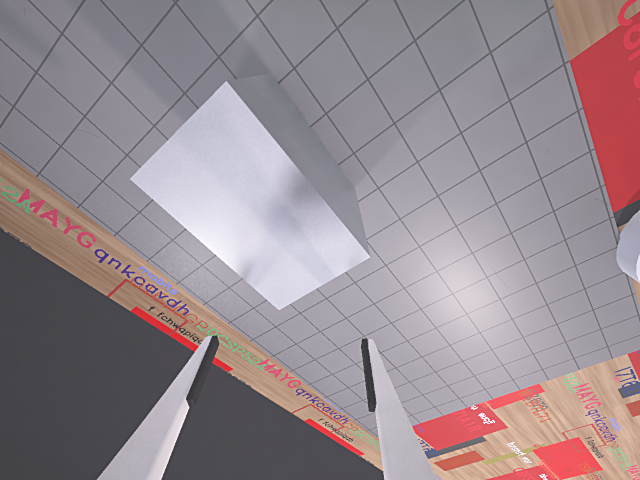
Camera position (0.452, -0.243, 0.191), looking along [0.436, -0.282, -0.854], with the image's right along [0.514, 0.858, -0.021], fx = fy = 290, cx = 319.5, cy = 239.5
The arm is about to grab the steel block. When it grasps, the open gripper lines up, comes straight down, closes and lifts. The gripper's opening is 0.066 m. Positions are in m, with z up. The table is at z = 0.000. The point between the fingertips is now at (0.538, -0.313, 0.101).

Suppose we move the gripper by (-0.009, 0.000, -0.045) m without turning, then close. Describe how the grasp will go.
It slips out of the fingers as they lift.
